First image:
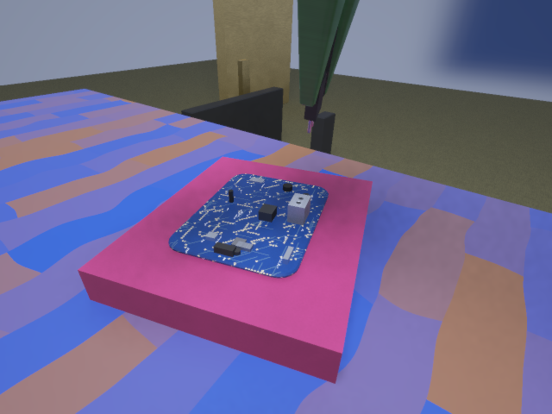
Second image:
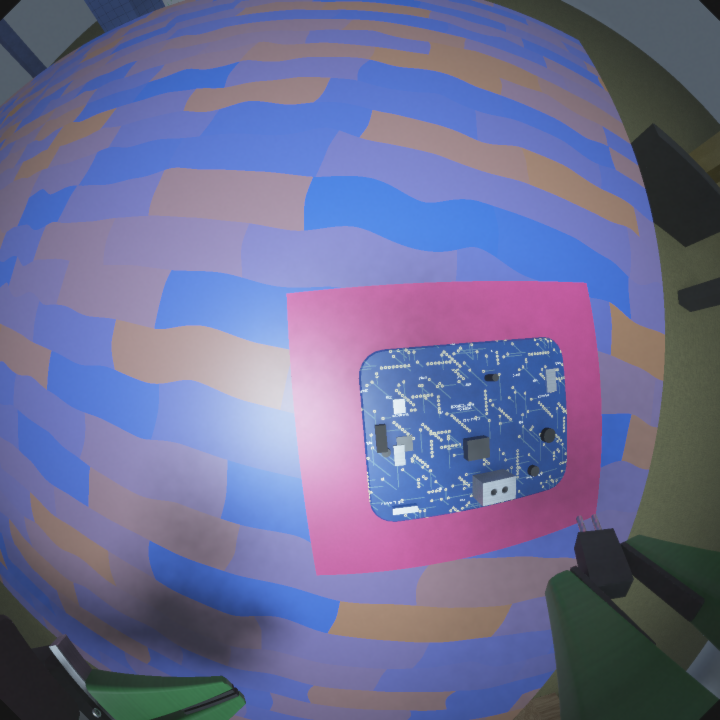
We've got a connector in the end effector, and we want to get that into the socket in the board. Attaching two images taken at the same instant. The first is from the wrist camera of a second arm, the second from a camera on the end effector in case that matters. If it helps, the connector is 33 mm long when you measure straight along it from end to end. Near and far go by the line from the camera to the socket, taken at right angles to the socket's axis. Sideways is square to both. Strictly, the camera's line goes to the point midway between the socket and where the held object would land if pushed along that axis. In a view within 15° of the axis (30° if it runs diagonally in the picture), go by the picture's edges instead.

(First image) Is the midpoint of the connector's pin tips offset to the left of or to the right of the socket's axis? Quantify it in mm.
right, 2.7 mm
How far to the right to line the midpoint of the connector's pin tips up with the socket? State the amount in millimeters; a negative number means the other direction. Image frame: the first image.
-2.7
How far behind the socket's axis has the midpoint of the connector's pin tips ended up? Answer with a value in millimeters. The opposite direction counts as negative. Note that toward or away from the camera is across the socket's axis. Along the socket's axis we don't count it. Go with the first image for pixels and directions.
+12.8
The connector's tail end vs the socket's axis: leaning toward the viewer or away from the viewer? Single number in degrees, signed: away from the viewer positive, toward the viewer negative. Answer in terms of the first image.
-28
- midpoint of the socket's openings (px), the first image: [299, 200]
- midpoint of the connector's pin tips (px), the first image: [310, 128]
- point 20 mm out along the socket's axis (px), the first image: [302, 169]
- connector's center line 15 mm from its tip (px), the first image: [313, 107]
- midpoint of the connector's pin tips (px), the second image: [586, 517]
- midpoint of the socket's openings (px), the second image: [499, 491]
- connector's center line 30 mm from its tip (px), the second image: [607, 584]
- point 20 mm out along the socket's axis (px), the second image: [524, 509]
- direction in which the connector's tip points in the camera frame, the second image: [0.41, -0.11, 0.90]
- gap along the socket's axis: 38.8 mm
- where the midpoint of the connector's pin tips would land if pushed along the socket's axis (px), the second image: [527, 484]
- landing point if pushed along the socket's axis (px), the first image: [305, 190]
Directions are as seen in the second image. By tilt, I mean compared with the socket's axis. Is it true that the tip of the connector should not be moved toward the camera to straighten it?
No
